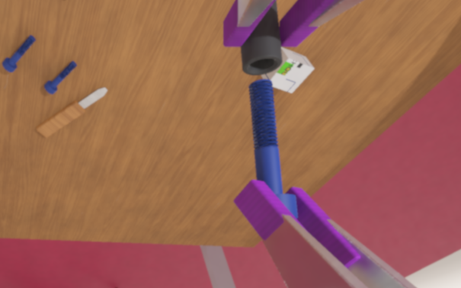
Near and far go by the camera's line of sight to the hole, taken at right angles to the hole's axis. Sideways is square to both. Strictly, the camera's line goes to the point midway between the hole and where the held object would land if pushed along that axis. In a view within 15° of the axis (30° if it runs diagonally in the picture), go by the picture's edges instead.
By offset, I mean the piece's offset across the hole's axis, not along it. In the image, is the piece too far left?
Yes
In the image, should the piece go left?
No
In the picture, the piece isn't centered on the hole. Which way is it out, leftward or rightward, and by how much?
Leftward, 1 mm
